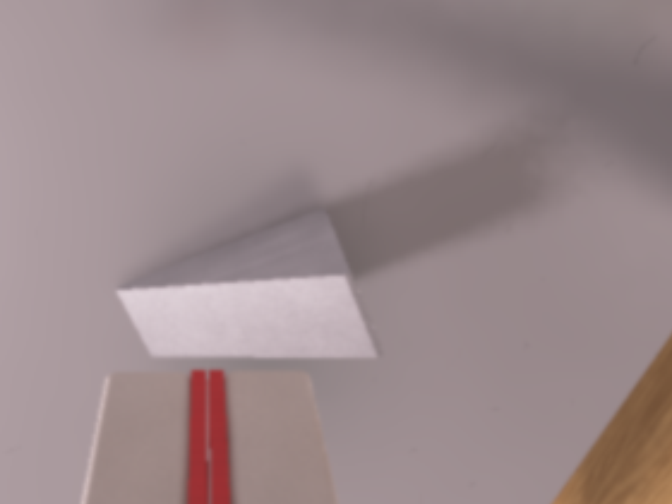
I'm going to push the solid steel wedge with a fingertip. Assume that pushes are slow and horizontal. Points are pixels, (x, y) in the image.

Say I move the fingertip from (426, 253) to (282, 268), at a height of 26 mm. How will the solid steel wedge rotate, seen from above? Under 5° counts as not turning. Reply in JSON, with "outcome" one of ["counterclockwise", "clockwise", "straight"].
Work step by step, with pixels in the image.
In the image, it goes mostly left.
The center of mass is at (269, 294). Projected to the push's height, it's at (271, 309).
The push's line passes above the center of mass.
Pushing left, above the center of mass, turns it counterclockwise.
Answer: {"outcome": "counterclockwise"}
